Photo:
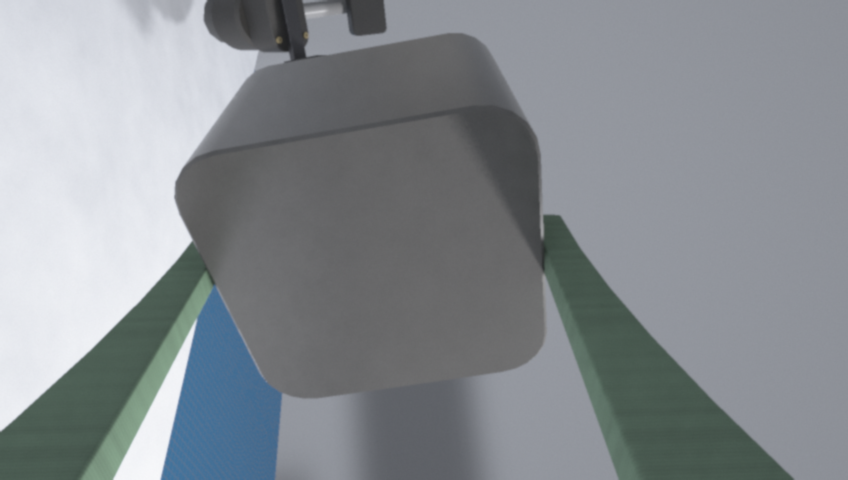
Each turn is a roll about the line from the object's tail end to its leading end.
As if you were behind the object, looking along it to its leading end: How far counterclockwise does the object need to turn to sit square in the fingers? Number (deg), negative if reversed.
-8
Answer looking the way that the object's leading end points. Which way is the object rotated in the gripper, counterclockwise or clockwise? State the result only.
counterclockwise
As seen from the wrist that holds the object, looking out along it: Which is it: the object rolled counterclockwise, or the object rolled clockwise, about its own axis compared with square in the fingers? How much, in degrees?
8° counterclockwise
